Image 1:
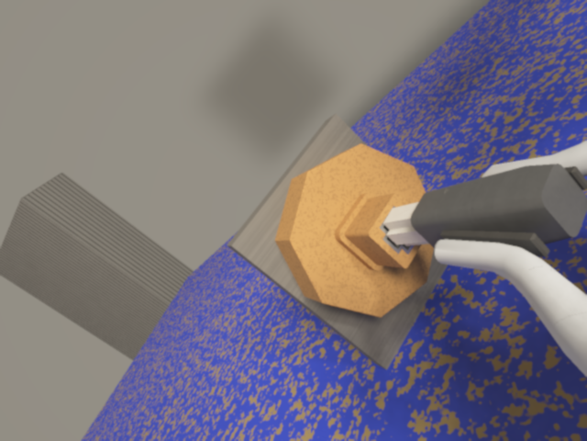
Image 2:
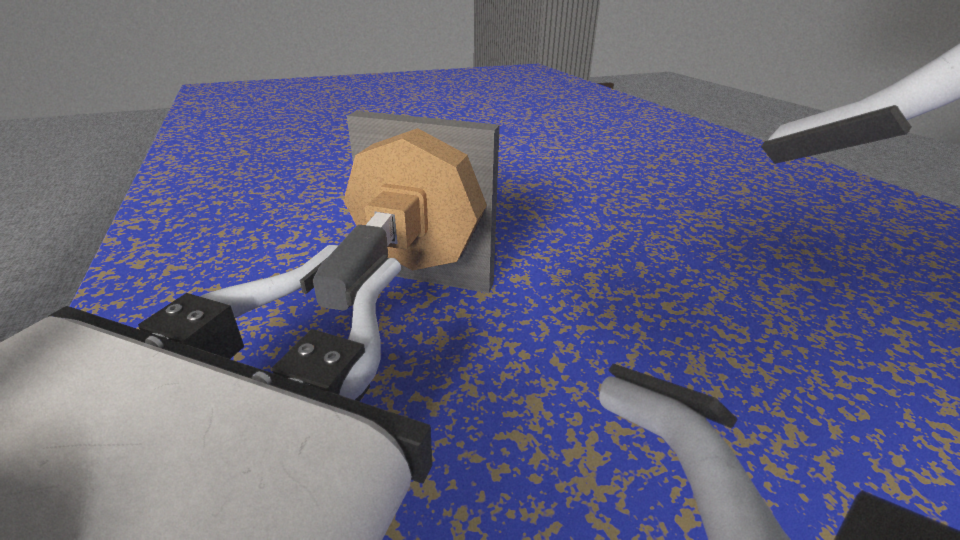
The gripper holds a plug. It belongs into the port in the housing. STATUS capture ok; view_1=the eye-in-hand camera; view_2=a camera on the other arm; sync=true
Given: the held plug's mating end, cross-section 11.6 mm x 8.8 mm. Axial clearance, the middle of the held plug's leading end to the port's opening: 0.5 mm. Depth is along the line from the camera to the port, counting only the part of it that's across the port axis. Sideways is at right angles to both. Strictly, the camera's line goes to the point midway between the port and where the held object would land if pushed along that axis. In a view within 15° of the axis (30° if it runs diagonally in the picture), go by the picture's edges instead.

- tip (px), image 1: (398, 227)
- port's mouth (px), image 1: (401, 230)
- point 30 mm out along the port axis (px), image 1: (474, 227)
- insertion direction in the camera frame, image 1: [-0.36, 0.05, 0.93]
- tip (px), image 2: (385, 225)
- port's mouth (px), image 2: (386, 227)
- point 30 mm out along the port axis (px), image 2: (351, 263)
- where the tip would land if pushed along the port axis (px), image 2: (385, 224)
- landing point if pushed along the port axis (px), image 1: (397, 227)

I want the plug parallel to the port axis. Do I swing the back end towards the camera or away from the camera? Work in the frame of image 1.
towards

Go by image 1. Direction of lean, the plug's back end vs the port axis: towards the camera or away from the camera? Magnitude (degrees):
away, 3°

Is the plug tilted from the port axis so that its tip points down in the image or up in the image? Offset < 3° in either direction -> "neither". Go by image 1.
down

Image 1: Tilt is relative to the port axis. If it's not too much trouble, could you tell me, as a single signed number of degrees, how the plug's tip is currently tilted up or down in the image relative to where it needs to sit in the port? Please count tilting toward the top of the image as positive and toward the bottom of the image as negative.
-4°

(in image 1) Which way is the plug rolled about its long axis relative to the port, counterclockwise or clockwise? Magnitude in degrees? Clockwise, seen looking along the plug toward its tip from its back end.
clockwise, 1°
